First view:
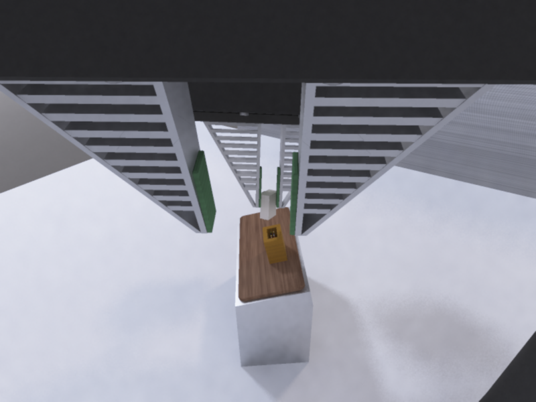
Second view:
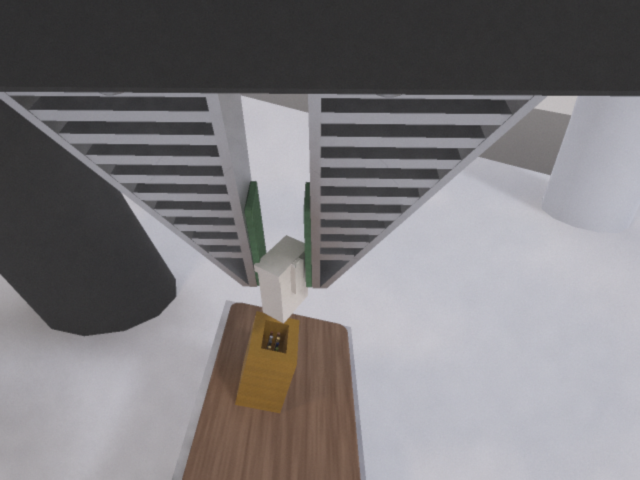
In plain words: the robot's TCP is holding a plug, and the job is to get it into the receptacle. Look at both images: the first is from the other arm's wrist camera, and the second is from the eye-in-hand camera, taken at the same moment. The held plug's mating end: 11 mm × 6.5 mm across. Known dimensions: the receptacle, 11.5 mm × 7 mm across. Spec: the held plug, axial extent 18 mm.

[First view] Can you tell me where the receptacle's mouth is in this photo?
(272, 232)
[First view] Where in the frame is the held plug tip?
(268, 216)
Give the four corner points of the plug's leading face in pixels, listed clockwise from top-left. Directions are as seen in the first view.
(259, 218), (267, 213), (275, 215), (268, 220)
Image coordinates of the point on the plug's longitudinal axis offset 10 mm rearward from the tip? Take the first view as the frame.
(268, 203)
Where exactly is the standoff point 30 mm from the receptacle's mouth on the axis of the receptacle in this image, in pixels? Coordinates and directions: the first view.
(262, 197)
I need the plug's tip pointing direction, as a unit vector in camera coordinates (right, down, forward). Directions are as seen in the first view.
[-0.04, 0.94, 0.33]
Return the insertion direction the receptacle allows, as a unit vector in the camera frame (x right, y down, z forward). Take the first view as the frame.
[0.21, 0.83, 0.51]
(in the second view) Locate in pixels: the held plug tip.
(286, 304)
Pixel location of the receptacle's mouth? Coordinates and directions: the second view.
(275, 336)
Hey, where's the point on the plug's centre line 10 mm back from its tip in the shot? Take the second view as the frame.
(284, 277)
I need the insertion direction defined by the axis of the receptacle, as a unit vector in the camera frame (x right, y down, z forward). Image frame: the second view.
[-0.25, 0.84, 0.48]
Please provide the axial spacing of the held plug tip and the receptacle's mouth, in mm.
13 mm
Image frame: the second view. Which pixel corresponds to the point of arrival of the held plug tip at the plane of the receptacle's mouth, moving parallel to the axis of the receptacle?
(275, 340)
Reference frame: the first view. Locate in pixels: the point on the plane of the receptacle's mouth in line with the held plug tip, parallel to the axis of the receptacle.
(271, 231)
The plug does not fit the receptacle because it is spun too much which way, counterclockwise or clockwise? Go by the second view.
clockwise
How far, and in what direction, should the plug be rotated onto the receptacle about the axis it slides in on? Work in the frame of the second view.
31 degrees counterclockwise
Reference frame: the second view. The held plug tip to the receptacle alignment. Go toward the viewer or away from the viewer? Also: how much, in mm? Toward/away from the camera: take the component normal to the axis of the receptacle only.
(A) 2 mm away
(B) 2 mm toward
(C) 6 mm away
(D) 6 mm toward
A
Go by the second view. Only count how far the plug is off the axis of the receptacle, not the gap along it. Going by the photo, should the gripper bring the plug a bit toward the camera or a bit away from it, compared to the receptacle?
A bit away from the camera, 2 mm.
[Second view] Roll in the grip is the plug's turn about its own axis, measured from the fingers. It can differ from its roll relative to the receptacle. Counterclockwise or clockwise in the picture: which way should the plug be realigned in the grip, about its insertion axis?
counterclockwise
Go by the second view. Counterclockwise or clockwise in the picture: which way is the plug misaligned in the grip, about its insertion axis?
clockwise
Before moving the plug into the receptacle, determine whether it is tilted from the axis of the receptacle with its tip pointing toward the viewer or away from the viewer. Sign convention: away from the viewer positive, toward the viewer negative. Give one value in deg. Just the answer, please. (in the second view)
13
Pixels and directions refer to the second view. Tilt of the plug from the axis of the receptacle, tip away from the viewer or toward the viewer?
away
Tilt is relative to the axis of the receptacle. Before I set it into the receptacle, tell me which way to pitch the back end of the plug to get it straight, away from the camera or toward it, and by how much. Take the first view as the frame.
Toward the camera by 10°
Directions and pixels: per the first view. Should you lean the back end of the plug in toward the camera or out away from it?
toward
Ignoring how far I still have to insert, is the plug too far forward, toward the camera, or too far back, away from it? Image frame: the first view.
It's too far back.
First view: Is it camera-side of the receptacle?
No.
